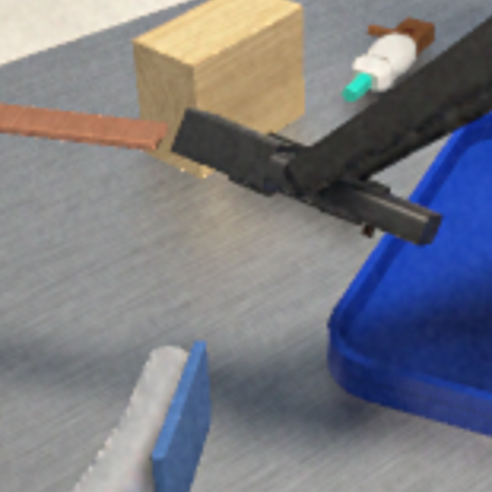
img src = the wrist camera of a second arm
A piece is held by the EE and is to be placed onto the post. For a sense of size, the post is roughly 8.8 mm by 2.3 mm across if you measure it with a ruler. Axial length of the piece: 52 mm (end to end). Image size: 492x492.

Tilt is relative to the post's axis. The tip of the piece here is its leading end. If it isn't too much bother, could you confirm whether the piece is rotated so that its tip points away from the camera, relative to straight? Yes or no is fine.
Yes
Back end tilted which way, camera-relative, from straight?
Toward the camera.
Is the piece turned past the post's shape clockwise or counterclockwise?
clockwise
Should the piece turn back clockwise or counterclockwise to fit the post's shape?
counterclockwise
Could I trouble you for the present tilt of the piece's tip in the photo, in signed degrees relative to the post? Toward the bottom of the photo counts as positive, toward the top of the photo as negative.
-15°
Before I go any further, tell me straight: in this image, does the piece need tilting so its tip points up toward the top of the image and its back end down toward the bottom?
No
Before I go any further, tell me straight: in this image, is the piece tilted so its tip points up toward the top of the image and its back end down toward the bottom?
Yes
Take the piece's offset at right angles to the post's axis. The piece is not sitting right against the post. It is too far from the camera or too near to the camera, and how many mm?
Too far from the camera, by 5 mm.
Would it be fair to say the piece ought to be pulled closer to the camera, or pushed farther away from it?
pulled
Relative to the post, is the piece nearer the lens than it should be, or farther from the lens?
Farther
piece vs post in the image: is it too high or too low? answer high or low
high
